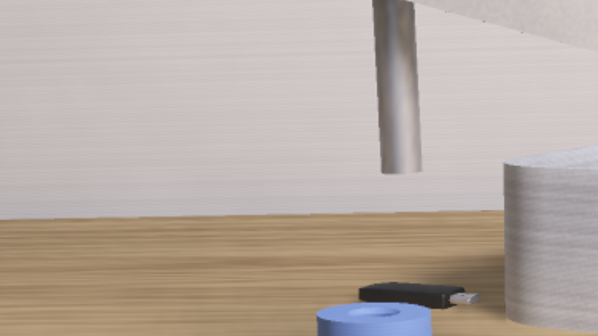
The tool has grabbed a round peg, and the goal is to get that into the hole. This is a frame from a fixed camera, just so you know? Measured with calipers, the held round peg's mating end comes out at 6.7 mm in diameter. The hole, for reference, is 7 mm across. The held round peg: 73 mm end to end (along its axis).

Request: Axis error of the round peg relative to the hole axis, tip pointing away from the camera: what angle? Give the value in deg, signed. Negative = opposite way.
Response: 1
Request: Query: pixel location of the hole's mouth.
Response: (373, 312)
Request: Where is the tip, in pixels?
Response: (401, 171)
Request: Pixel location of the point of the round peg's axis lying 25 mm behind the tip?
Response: (394, 16)
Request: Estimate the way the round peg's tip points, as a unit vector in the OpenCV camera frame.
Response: [0.06, 0.99, 0.13]
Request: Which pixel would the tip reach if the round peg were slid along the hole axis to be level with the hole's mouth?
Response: (405, 307)
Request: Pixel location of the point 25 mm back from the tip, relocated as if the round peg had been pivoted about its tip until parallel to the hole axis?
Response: (398, 16)
